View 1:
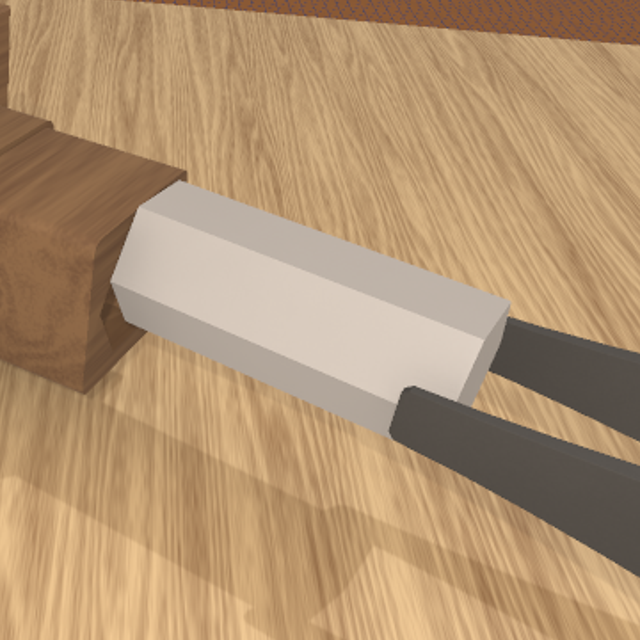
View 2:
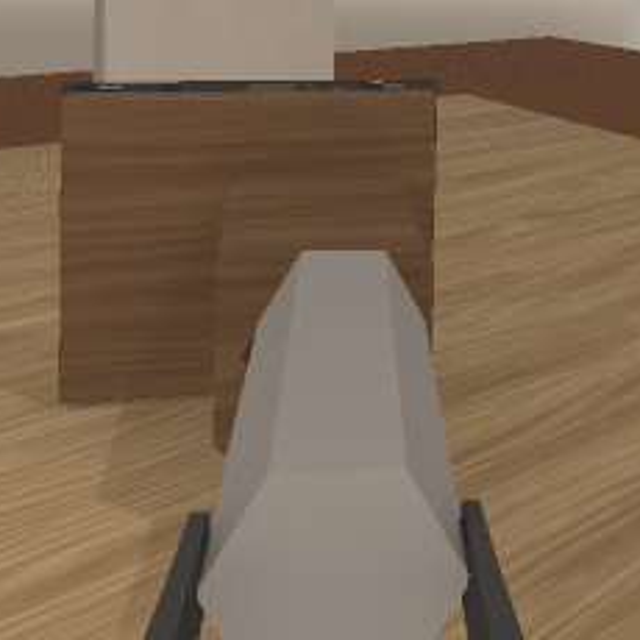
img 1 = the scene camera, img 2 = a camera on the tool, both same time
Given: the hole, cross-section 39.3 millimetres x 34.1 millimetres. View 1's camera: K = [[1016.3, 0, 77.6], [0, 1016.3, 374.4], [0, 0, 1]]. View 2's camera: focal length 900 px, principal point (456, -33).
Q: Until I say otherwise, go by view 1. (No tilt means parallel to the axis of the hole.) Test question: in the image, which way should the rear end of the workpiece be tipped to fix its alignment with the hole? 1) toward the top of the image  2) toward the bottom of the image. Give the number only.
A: 1
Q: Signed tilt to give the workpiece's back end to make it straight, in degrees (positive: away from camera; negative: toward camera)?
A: +4°
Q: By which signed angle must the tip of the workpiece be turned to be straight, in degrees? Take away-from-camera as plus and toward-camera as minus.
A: -4°
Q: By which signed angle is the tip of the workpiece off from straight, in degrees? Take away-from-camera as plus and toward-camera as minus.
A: +4°
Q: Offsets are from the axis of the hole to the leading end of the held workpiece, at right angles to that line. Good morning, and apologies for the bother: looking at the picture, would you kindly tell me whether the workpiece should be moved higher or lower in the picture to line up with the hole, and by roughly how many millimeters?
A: Lower, by 9 mm
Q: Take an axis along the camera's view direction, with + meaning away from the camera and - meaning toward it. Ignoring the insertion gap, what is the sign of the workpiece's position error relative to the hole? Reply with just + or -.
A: -
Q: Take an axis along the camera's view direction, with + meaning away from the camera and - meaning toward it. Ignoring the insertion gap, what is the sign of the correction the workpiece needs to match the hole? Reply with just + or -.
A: +
